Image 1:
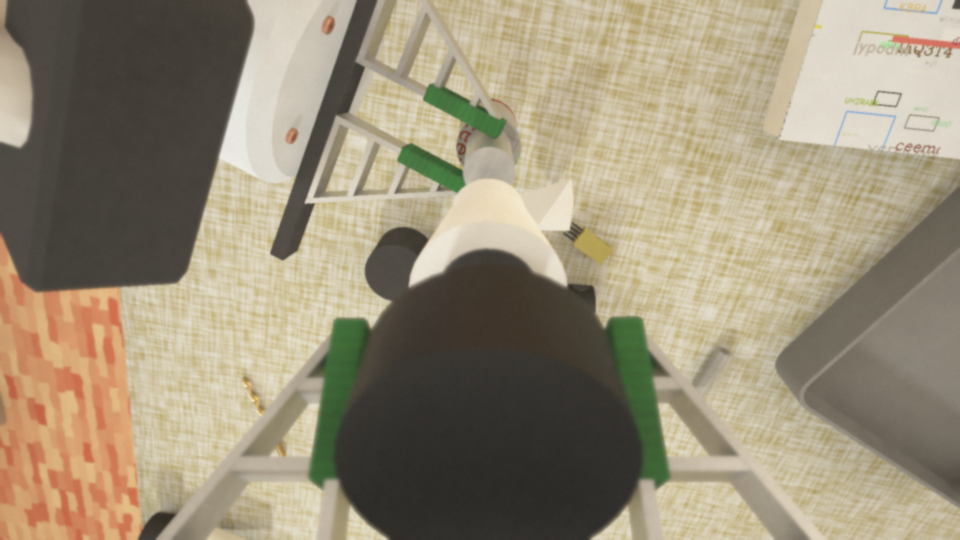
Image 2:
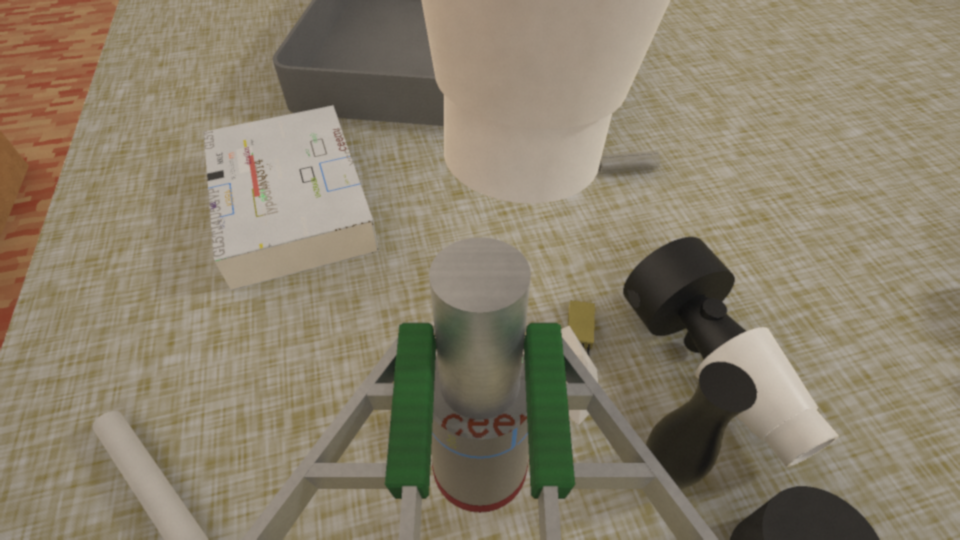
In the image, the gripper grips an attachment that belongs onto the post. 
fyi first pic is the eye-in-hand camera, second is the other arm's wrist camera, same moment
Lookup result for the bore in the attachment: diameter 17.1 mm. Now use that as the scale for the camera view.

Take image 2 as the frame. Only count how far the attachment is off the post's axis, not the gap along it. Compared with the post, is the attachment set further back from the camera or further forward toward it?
Further back

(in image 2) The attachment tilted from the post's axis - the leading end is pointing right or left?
left

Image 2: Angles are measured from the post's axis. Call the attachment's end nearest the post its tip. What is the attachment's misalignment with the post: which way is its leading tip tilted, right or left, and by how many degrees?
Left, 3 degrees
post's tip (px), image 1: x=489, y=173
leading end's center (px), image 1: x=488, y=213
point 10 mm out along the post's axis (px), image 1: x=489, y=182
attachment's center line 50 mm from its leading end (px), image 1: x=488, y=314
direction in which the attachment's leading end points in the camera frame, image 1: [0.01, -0.48, 0.88]
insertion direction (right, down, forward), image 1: [0.01, -0.43, 0.90]
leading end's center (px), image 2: x=520, y=156
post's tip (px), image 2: x=480, y=272
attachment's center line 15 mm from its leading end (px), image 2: x=535, y=42
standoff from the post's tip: 2.01 cm
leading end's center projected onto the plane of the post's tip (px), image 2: x=513, y=262
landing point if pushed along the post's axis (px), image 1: x=487, y=191

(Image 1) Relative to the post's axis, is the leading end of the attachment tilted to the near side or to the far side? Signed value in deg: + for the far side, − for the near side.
-3

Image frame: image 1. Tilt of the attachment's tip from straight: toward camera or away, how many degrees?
Toward, 3°
